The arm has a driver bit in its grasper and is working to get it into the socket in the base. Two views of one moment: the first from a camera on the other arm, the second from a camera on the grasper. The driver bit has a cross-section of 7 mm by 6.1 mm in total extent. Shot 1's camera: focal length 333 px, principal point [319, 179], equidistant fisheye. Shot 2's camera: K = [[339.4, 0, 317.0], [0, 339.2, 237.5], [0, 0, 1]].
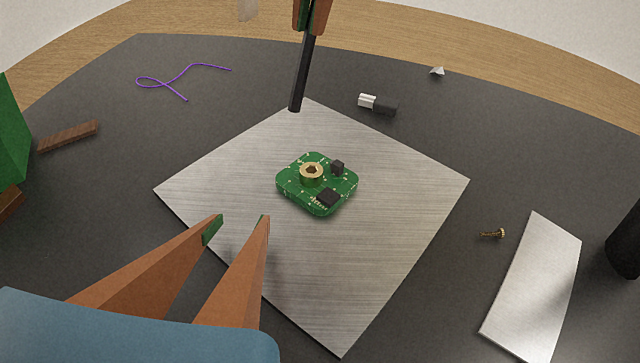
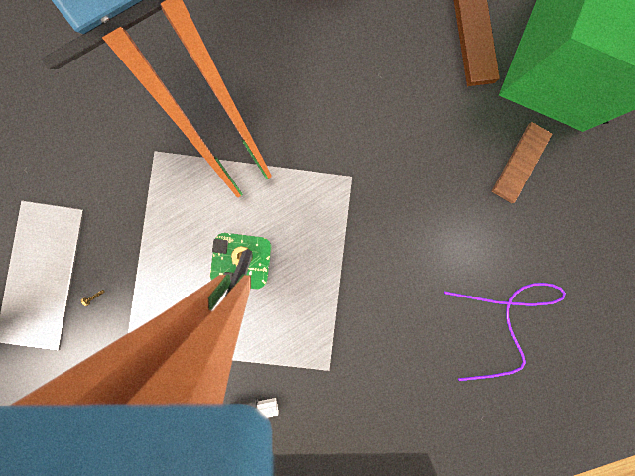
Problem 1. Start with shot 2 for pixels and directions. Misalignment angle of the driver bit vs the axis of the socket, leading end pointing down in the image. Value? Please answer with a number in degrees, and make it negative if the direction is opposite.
-22
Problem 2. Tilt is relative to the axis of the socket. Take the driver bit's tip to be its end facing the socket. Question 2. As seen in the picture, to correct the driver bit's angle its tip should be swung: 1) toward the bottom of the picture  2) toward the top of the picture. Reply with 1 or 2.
1
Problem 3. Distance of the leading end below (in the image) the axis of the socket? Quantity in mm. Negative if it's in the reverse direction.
-3
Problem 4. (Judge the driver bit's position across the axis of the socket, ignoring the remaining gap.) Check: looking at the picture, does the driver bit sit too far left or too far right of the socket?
Too far right
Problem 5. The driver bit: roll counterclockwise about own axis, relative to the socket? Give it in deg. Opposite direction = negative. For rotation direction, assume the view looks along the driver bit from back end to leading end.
6
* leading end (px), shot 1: [293, 111]
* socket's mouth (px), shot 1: [311, 169]
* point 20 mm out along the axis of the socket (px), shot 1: [312, 144]
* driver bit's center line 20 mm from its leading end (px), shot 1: [300, 77]
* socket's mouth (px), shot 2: [241, 256]
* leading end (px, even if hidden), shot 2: [247, 253]
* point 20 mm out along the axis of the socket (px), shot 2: [236, 256]
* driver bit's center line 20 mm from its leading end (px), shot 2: [243, 266]
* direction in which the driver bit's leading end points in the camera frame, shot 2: [-0.06, -0.34, 0.94]
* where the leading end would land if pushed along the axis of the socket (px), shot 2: [256, 253]
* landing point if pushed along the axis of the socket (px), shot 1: [294, 164]
